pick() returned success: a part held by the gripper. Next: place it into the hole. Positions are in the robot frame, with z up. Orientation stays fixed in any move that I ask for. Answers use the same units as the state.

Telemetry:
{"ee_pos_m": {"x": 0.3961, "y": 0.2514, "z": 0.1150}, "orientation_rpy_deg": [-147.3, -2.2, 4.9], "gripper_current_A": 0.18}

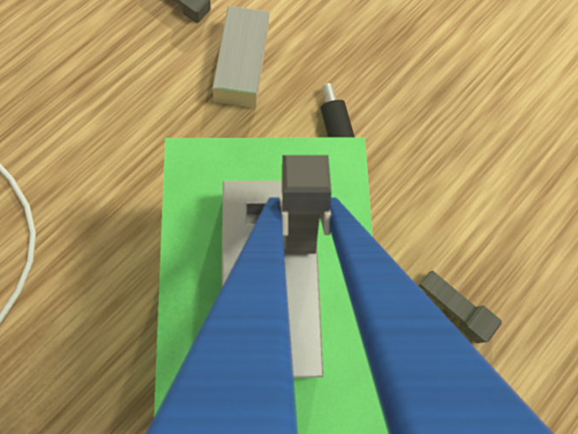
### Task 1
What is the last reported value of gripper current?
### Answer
0.18 A

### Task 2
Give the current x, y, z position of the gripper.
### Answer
{"x": 0.3961, "y": 0.2514, "z": 0.1150}
